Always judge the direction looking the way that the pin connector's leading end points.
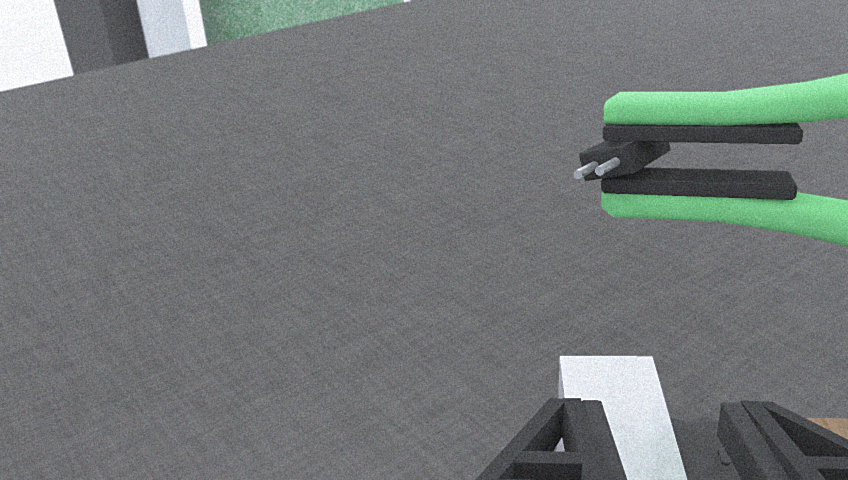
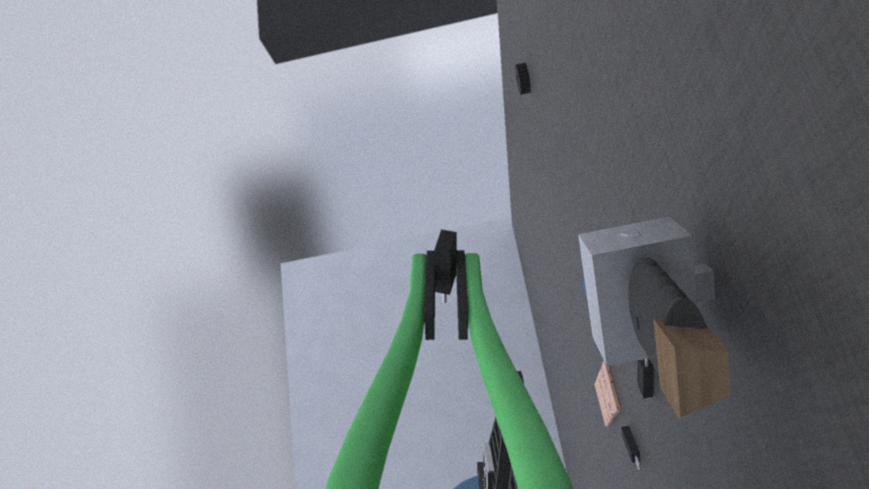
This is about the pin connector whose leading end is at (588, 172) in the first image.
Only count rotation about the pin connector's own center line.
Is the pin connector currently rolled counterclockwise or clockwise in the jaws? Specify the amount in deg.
clockwise, 14°
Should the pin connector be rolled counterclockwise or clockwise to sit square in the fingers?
counterclockwise
